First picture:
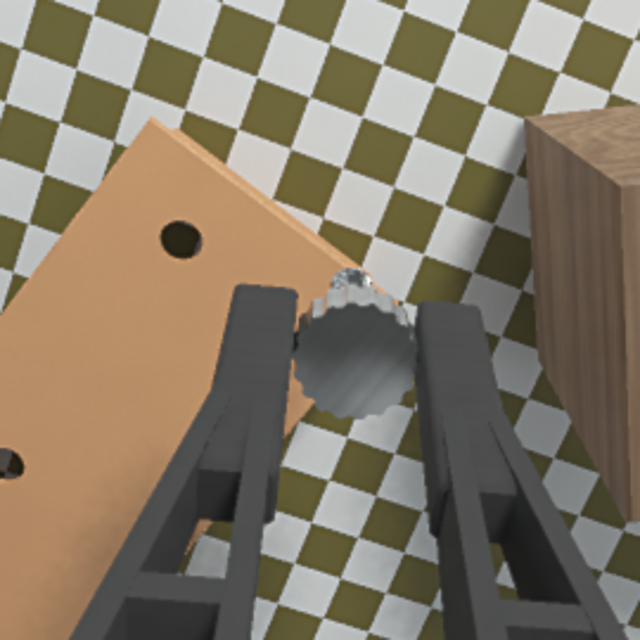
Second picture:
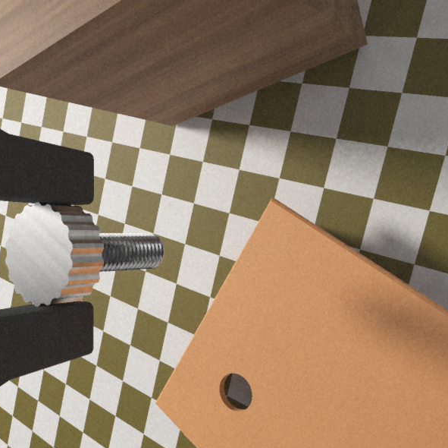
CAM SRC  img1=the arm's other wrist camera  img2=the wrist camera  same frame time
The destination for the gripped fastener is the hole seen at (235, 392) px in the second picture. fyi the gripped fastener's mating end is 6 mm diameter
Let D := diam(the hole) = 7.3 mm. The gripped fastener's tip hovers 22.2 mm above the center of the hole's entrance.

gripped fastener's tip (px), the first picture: (351, 286)
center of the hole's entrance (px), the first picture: (180, 241)
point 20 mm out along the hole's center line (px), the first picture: (156, 282)
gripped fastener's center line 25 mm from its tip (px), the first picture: (355, 360)
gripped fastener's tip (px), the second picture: (151, 251)
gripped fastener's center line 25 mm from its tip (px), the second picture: (38, 254)
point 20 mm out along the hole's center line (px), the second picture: (173, 415)
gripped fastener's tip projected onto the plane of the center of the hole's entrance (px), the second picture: (222, 249)
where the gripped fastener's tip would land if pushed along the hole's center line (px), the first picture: (348, 241)

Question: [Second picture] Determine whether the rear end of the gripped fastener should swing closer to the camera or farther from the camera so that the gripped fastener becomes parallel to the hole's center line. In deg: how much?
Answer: 0°

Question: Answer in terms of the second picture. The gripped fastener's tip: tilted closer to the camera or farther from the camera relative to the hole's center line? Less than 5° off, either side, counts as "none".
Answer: none
